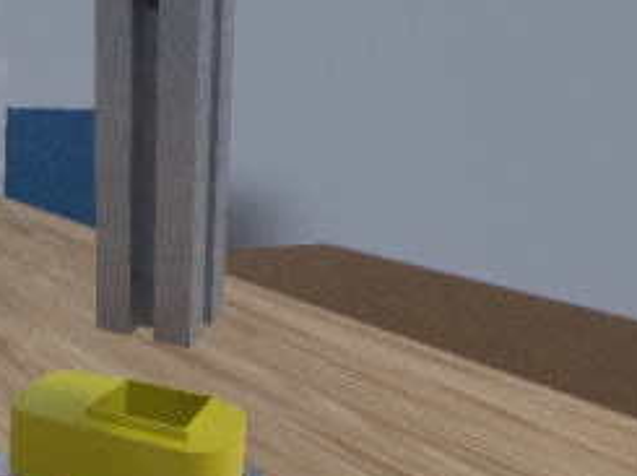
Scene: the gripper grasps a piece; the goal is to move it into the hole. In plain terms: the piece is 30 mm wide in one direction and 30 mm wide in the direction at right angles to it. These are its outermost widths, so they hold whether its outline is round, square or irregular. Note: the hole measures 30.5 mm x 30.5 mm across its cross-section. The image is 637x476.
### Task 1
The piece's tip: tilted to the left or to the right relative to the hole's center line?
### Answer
Right

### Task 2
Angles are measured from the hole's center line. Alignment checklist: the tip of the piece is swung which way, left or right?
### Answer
right

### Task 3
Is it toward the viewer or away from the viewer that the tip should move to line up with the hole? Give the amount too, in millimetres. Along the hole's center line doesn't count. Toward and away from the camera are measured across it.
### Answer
Hard to tell from this view: somewhere between 3.0 mm away and 13.0 mm away. A closer look or another angle would help.

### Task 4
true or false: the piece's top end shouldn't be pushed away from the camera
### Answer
false

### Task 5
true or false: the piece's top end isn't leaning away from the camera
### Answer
true

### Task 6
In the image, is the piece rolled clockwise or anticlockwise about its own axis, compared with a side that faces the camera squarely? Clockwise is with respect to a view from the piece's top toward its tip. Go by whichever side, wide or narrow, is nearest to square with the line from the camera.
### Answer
Clockwise

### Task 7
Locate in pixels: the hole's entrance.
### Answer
(153, 401)

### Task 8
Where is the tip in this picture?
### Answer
(160, 320)

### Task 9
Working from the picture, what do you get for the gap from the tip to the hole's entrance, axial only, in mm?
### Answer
28.4 mm

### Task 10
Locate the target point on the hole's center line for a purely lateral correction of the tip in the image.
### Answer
(158, 316)
